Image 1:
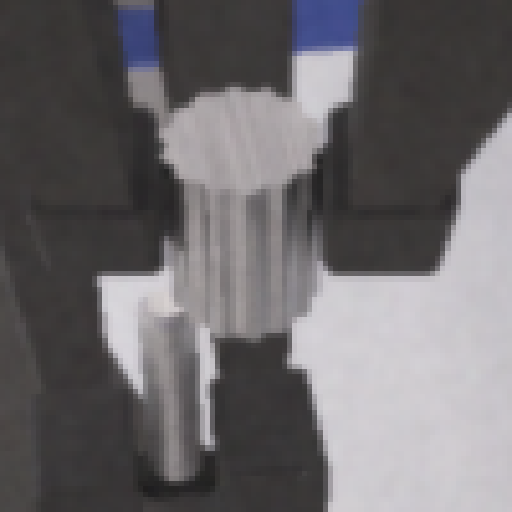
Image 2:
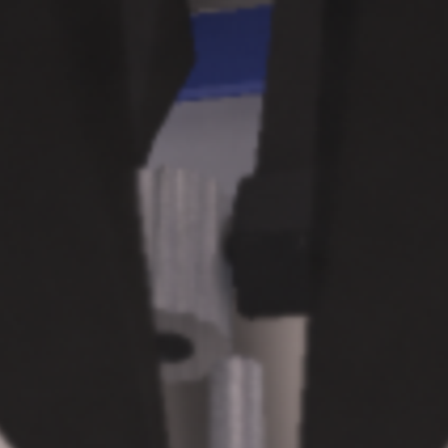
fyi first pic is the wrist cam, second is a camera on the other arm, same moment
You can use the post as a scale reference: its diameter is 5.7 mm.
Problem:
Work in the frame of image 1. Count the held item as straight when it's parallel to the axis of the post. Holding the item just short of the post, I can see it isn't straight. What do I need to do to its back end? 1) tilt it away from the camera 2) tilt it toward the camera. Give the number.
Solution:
1

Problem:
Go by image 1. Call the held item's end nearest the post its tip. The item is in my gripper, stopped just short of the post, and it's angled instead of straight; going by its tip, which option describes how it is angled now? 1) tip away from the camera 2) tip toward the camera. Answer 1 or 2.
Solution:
1

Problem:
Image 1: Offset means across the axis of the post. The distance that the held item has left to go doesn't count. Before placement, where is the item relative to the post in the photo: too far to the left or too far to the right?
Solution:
It's too far to the right.

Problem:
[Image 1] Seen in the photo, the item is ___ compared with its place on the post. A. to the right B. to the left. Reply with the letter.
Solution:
A

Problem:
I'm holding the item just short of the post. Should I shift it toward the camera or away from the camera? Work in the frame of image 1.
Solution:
I should shift it away from the camera.

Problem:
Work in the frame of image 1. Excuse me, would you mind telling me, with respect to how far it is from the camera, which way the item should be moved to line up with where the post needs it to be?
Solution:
Farther from the camera

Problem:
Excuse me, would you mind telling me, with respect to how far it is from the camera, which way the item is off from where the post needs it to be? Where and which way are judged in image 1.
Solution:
Too near the camera
